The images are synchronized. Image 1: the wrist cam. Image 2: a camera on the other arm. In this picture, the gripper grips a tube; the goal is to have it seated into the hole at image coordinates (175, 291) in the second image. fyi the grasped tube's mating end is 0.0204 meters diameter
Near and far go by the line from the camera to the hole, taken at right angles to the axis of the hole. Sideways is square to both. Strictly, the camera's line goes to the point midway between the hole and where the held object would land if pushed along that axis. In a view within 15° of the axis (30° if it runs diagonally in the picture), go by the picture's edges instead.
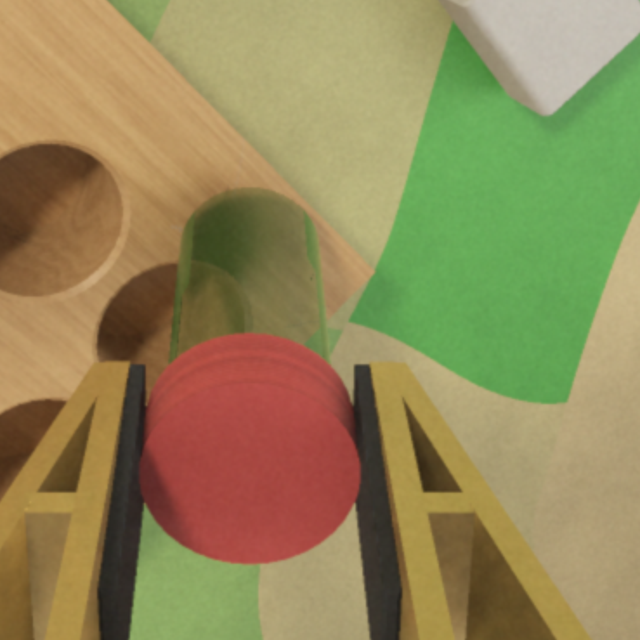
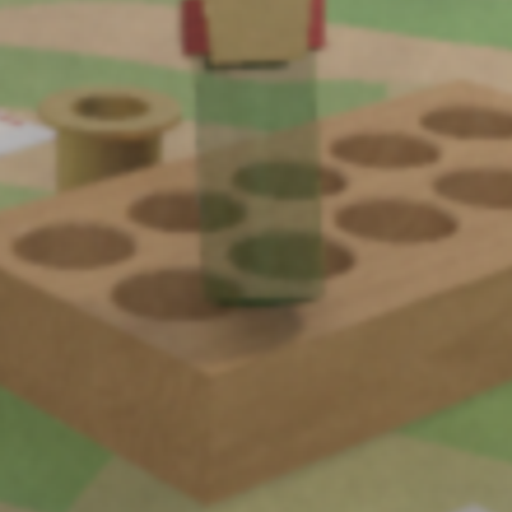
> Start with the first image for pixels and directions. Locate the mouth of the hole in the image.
(173, 336)

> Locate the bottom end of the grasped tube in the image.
(249, 246)

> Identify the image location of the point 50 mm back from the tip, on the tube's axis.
(249, 463)

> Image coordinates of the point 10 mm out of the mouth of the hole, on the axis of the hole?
(194, 369)

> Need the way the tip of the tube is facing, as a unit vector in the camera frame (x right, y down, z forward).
[0.00, -0.37, 0.93]

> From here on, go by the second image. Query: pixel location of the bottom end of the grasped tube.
(263, 302)

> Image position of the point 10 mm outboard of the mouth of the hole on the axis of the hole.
(177, 239)

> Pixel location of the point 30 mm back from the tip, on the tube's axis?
(256, 125)

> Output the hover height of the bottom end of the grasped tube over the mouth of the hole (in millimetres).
3.3 mm

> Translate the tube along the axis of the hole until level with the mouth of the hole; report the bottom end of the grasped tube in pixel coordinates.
(262, 319)

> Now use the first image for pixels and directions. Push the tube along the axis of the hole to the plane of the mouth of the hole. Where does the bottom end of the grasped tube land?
(242, 237)

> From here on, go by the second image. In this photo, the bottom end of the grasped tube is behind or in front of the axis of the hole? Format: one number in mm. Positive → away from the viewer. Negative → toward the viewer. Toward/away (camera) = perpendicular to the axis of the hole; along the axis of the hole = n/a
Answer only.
-10.0

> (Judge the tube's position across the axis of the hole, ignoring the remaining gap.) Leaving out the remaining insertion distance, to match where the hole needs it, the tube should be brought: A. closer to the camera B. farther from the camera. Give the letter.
B

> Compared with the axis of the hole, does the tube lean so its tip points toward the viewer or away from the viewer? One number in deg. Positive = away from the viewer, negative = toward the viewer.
-20

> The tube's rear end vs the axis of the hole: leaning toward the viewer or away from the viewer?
Away

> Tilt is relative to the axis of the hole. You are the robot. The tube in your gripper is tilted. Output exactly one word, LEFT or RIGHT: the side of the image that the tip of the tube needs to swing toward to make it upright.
LEFT
